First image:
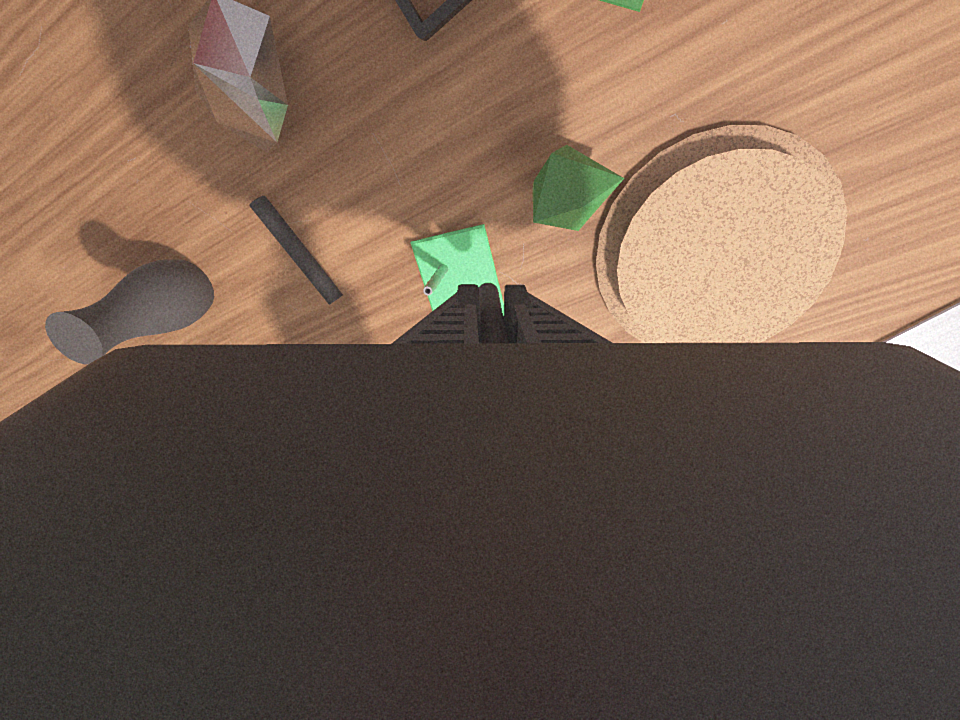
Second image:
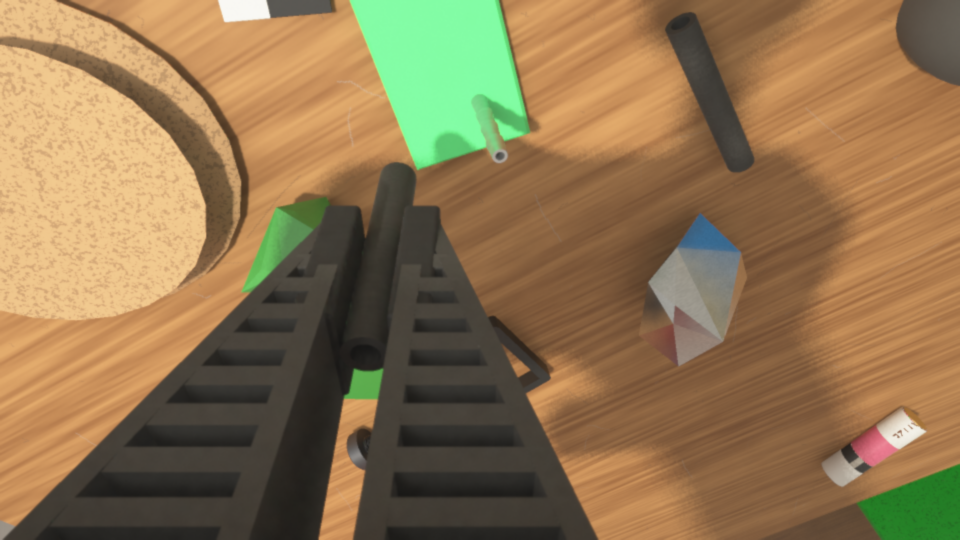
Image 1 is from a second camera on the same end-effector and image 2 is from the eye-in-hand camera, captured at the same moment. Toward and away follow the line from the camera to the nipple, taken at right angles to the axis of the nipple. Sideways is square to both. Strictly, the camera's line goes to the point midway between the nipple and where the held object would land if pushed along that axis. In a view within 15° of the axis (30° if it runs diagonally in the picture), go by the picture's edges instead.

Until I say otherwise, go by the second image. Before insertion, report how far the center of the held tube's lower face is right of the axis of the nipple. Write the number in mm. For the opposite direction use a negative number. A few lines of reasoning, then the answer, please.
Leading end at (398, 177), nipple at (500, 156)
Gap along the axis ≈ 2.5 mm
Pushed straight on, it lands at (397, 171)
Its miss has a component of 102.8 px left
Scale that way ≈ 4.46 px/mm
Offset = 102.8 / 4.46 = 23.0 mm
Final answer: -23.0

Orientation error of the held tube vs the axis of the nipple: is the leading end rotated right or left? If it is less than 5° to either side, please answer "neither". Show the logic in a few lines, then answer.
Leading end at (398, 177)
50 mm back along its center line: (367, 345)
If it were straight, that would be at (419, 341)
The difference has a component of 51.1 px left
At about 6.29 px/mm, that's 51.1 / 6.29 = 8.1 mm
Its rear end leans asin(8.1 / 50) = 9° that way, so its leading end points right
Final answer: Right
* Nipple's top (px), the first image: (427, 291)
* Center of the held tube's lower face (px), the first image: (487, 292)
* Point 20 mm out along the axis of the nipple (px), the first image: (413, 311)
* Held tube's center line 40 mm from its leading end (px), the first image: (493, 340)
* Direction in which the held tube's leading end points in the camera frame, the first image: [-0.03, -0.47, 0.88]
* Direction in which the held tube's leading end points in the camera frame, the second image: [0.00, -0.65, 0.76]
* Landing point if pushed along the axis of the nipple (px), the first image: (488, 290)

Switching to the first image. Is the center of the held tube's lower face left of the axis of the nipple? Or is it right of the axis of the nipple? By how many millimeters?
Right, 19.9 mm

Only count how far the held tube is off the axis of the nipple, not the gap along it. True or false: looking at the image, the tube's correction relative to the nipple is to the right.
False
